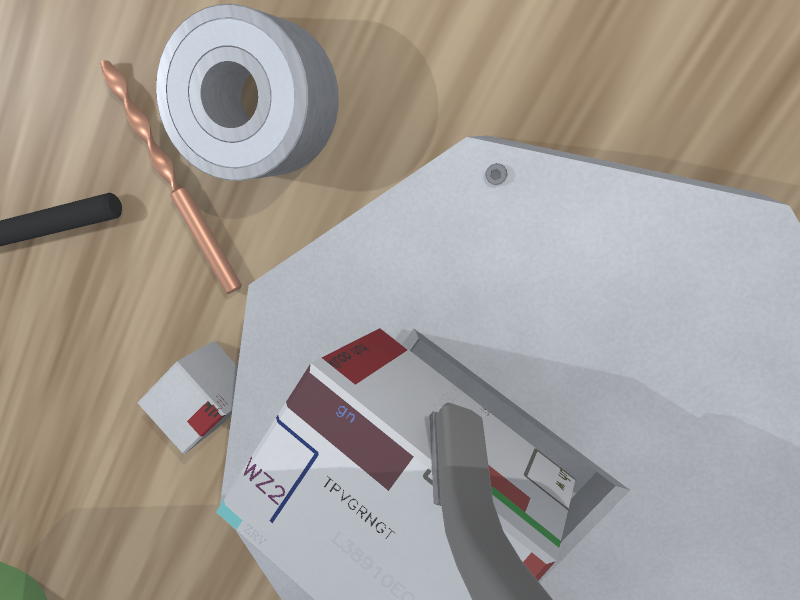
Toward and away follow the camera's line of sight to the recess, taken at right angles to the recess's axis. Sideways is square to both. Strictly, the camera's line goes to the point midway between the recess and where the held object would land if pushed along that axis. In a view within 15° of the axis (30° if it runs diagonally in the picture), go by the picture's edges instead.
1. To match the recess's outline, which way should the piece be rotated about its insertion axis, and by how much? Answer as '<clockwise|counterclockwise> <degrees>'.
clockwise 2
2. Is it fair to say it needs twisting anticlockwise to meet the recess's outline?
No
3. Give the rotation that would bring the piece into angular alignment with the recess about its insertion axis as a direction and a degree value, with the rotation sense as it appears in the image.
clockwise 2 deg
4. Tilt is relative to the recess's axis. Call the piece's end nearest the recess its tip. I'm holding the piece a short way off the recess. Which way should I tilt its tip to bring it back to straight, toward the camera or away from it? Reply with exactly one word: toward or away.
toward
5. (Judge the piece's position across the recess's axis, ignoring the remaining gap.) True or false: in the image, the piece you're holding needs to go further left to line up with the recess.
False
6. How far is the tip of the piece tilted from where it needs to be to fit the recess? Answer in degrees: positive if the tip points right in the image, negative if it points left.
+5°
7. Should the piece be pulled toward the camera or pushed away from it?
pushed
